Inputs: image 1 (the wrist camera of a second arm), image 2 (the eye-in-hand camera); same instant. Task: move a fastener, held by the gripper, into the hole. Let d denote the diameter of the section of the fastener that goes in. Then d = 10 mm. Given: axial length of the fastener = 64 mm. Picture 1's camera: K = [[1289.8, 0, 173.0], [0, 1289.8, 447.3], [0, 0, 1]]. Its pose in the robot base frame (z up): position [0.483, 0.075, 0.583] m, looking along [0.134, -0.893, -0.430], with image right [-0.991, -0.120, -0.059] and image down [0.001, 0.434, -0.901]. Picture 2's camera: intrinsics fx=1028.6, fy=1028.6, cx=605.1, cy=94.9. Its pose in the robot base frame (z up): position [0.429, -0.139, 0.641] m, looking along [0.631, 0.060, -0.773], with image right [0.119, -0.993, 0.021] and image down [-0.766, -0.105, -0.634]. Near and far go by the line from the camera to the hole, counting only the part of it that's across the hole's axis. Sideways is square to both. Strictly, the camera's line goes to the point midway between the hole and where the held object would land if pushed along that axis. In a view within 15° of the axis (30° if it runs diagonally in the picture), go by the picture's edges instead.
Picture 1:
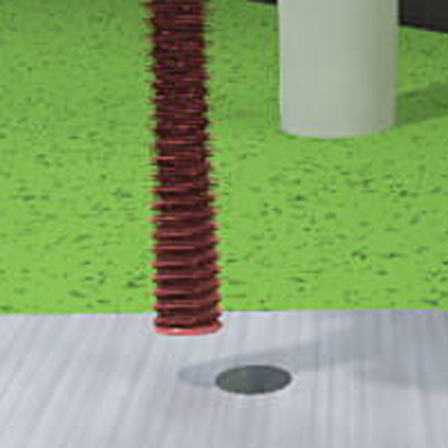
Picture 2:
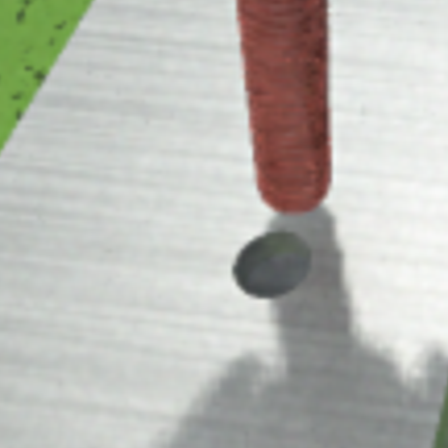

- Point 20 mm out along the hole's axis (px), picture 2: (235, 181)
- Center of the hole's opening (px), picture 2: (272, 264)
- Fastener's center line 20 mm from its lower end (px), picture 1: (183, 181)
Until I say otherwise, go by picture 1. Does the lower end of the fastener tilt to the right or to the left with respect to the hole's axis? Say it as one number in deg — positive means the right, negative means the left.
-1
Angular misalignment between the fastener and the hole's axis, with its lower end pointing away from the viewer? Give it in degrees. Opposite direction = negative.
-10
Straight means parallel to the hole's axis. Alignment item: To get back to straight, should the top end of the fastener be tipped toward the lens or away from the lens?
The top end should be tipped 10° toward the lens.
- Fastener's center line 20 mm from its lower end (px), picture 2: (288, 98)
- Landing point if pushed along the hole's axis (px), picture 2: (304, 211)
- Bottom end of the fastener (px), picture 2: (294, 185)
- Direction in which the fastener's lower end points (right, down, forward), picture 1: [0.04, 0.96, 0.26]
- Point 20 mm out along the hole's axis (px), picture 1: (248, 237)
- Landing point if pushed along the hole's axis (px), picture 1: (190, 375)
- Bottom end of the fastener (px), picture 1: (188, 330)
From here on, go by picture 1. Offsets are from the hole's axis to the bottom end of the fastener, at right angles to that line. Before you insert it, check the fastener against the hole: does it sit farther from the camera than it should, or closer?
Farther
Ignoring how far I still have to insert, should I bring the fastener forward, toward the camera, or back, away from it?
I should bring it forward.
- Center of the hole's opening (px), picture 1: (253, 379)
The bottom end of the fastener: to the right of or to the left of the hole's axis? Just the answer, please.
Left
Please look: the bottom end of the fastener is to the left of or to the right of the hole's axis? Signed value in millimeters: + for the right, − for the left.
-9
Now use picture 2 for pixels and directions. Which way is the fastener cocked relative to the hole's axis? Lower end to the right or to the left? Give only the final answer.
Left
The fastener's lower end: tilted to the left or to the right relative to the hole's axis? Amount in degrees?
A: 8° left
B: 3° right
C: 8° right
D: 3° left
A
